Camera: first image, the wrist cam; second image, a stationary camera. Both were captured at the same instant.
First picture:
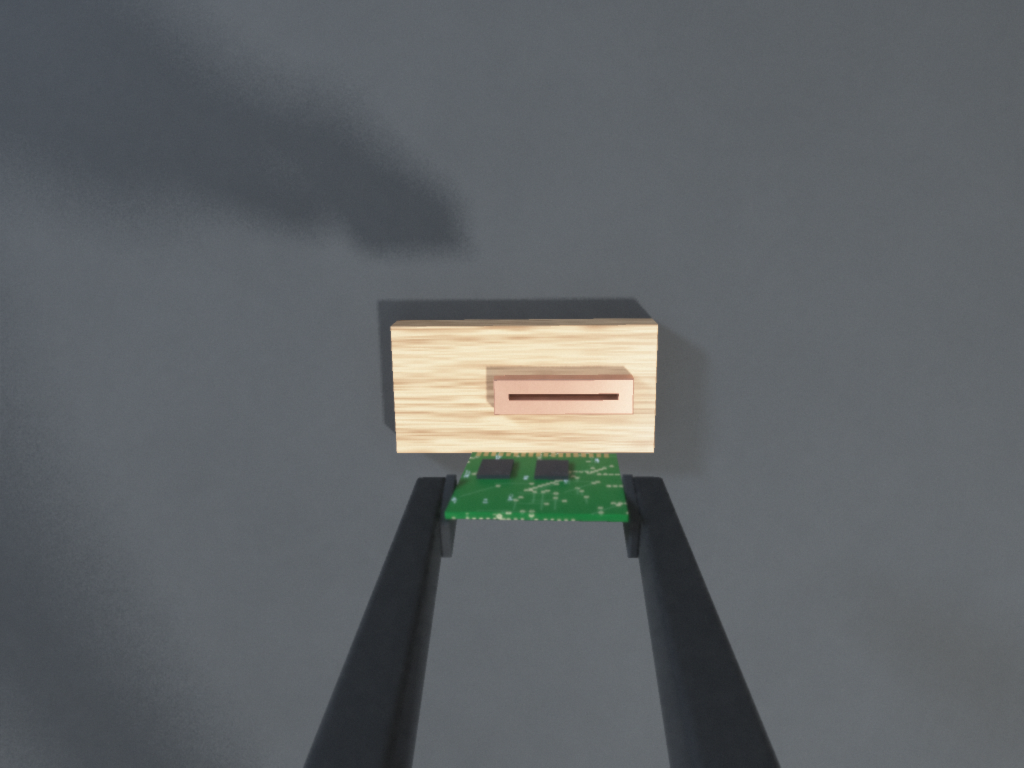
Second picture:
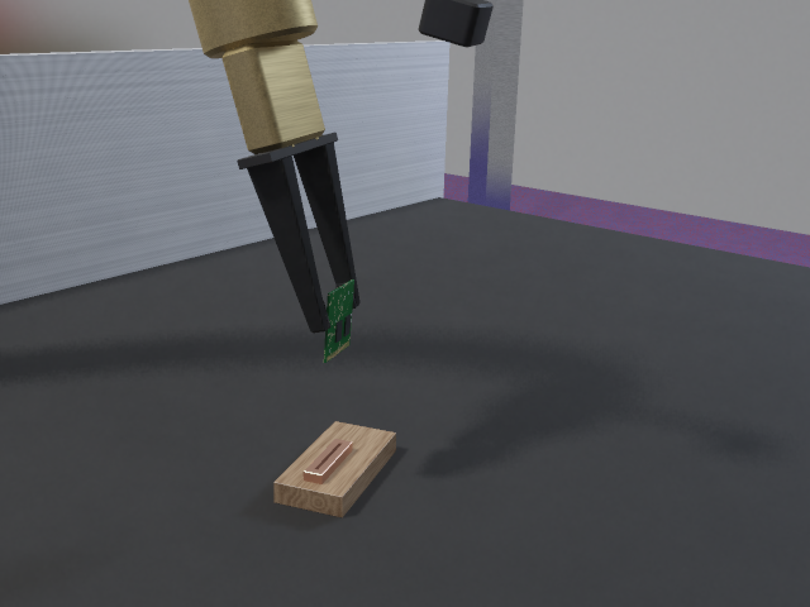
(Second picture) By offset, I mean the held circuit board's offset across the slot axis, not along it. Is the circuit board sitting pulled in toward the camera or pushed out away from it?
Pushed out away from the camera, 6 mm.

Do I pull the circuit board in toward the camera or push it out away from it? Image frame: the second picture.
Pull it in toward the camera, 6 mm.

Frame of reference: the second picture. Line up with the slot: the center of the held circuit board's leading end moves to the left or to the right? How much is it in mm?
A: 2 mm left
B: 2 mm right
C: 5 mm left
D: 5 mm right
C

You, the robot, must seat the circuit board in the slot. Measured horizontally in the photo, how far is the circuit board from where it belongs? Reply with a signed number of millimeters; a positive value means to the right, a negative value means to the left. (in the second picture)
+5 mm

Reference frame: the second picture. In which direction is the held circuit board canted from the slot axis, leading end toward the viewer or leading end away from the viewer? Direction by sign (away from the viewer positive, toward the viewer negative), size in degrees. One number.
-1.3

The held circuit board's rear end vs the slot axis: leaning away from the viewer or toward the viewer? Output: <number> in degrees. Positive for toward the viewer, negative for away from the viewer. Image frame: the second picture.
-1.3

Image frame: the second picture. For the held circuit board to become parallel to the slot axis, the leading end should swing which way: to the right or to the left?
right
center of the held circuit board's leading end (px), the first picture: (543, 455)
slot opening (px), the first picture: (563, 397)
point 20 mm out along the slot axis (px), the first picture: (565, 412)
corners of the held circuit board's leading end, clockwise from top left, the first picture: (472, 451), (615, 453), (615, 458), (472, 457)
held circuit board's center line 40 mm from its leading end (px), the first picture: (537, 507)
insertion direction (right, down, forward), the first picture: [0.03, -0.23, 0.97]
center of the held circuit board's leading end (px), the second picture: (337, 353)
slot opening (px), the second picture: (328, 455)
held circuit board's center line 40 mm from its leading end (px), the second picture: (340, 295)
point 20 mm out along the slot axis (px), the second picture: (328, 428)
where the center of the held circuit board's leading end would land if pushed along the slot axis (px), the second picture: (336, 451)
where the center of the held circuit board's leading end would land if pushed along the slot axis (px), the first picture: (542, 390)

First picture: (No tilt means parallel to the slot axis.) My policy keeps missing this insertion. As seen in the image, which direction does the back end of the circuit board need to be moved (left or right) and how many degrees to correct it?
Right, 2.5 degrees

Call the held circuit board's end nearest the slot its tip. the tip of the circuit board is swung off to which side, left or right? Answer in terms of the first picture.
right

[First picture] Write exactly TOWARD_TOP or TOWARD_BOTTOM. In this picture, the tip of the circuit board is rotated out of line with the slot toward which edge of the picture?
TOWARD_BOTTOM

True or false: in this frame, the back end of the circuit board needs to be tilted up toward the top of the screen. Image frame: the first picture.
False
